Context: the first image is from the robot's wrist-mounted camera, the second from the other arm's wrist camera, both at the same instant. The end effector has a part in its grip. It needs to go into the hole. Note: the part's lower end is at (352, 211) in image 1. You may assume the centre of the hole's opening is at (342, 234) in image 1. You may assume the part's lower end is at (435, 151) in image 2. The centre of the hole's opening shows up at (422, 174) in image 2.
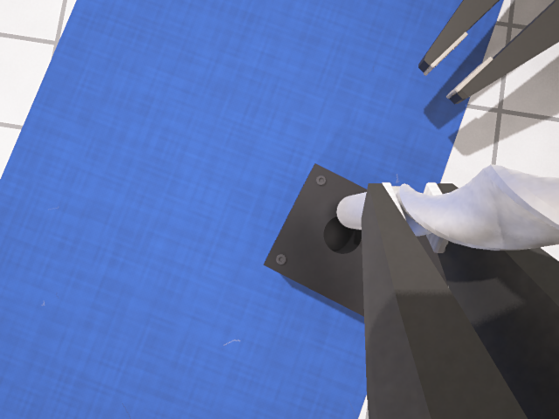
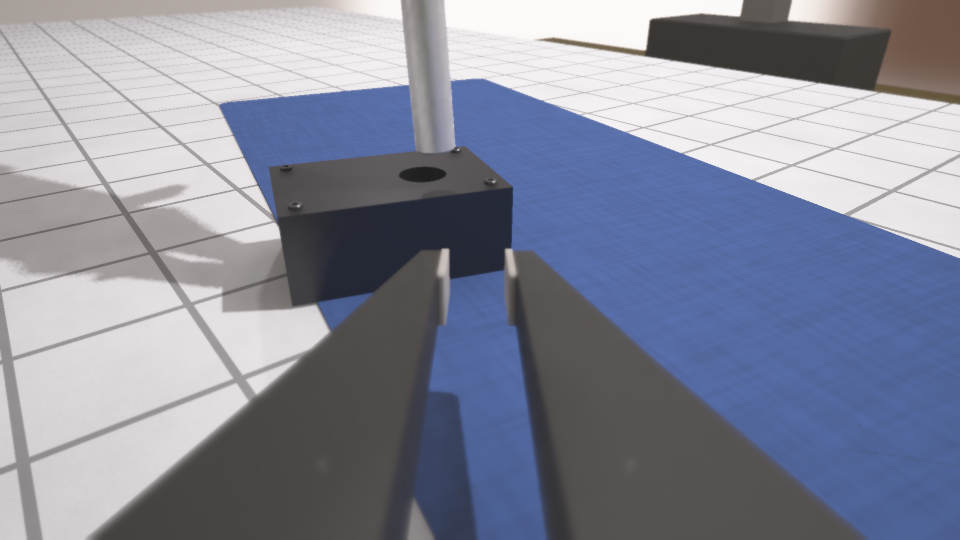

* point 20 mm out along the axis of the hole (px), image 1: (353, 235)
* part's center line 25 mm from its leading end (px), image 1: (371, 211)
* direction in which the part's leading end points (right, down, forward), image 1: [-0.04, 0.01, 1.00]
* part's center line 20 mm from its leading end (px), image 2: (430, 85)
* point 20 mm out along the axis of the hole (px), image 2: (419, 113)
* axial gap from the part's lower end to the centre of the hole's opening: 10 mm
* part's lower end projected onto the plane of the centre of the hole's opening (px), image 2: (436, 181)
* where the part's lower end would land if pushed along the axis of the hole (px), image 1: (346, 213)
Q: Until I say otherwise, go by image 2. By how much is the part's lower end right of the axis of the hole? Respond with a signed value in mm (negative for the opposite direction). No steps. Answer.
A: 5
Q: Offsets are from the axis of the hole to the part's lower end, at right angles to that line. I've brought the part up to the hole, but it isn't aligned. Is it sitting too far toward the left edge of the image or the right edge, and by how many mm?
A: The right edge, 5 mm
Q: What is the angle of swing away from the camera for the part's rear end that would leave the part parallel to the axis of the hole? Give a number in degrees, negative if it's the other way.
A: -1
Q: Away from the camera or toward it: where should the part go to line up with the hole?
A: Away from it
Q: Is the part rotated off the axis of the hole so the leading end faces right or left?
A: right
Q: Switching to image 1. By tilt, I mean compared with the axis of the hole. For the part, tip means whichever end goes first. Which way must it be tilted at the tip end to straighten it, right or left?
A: right
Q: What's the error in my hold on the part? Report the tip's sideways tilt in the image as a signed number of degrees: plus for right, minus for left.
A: -2°
